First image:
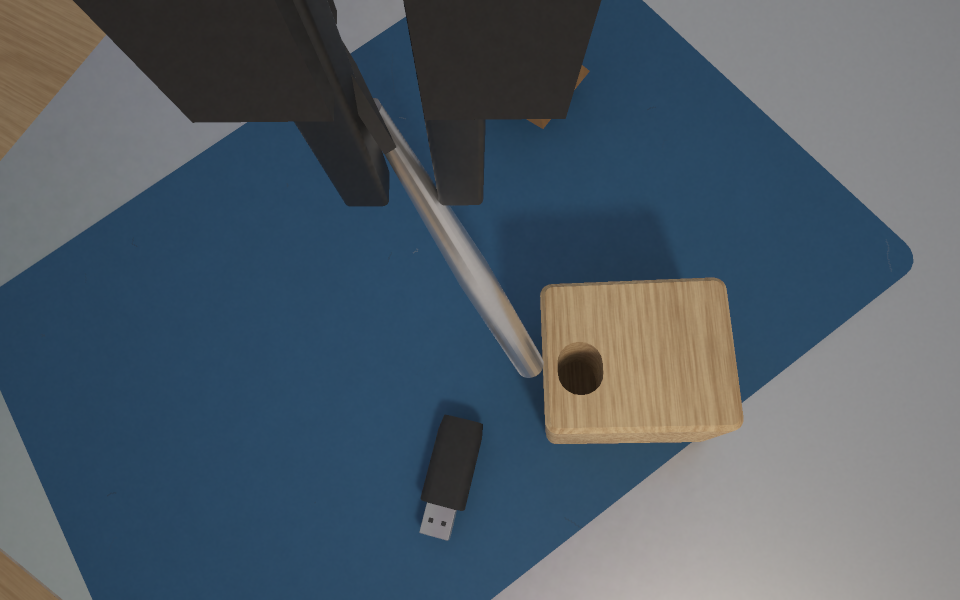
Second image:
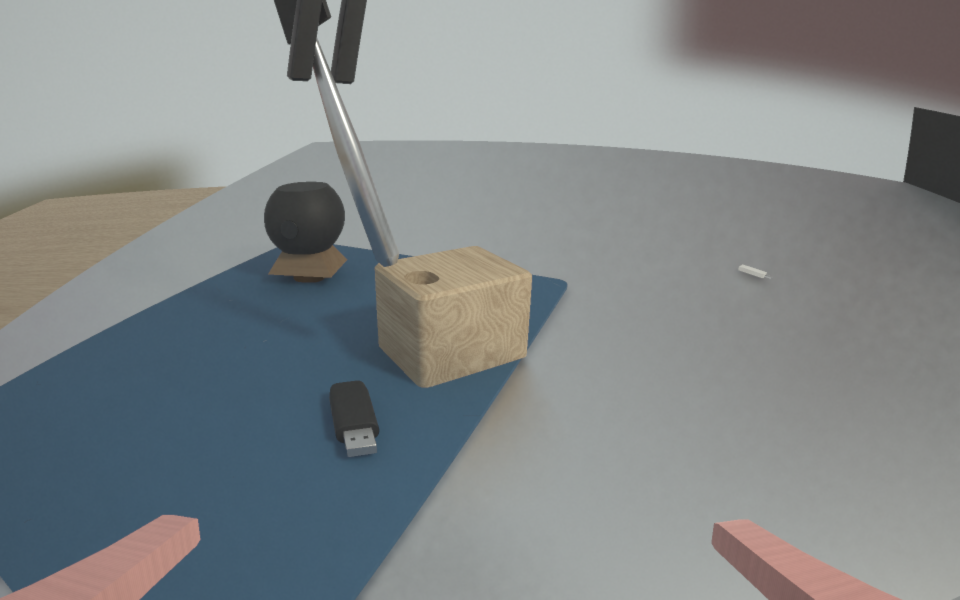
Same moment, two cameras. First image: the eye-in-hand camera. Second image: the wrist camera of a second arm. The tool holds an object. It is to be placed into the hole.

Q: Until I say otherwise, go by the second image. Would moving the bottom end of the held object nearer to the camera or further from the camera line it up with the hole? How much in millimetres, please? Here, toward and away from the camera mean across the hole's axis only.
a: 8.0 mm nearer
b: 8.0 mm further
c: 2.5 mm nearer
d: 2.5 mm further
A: b
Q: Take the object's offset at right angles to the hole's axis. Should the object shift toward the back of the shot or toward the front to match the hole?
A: Toward the back
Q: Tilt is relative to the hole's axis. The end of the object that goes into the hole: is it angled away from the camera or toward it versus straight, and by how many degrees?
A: Toward the camera, 8°
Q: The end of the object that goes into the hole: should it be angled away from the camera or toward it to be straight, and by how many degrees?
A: Away from the camera, 8°
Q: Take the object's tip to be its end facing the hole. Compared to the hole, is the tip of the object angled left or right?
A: Right.
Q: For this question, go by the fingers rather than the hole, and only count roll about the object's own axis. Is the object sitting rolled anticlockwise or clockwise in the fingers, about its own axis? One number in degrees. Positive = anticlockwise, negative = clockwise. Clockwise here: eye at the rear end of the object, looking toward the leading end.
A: 21
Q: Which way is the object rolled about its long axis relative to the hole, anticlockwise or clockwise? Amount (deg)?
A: anticlockwise, 25°
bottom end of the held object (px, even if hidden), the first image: (531, 366)
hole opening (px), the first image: (580, 368)
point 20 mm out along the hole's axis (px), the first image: (583, 356)
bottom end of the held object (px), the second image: (390, 264)
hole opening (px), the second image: (421, 277)
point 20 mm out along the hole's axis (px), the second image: (421, 237)
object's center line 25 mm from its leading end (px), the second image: (371, 214)
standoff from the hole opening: 9.9 mm
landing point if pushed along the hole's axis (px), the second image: (391, 284)
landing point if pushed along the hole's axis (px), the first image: (532, 372)
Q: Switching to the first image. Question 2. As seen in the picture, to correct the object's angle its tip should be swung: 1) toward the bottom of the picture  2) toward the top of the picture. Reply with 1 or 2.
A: 2
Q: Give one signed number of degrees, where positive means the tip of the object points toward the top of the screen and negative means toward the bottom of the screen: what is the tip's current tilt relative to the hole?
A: -15
